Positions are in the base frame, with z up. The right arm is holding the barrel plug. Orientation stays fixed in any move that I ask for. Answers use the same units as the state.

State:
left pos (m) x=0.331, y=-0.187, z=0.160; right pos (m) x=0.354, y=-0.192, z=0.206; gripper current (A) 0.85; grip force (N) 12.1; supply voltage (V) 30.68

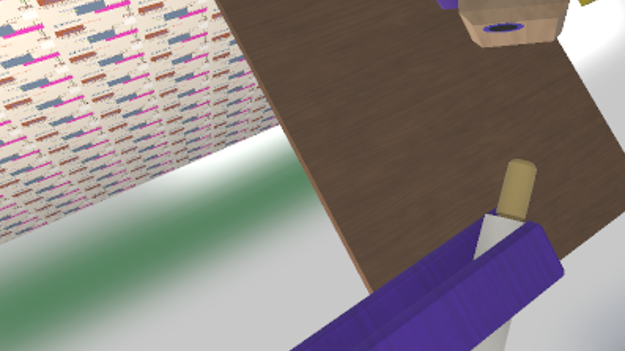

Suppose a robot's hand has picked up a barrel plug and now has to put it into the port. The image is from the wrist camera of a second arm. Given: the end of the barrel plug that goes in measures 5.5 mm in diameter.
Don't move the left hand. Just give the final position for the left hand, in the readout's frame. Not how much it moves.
x=0.331, y=-0.187, z=0.160
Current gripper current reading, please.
0.85 A
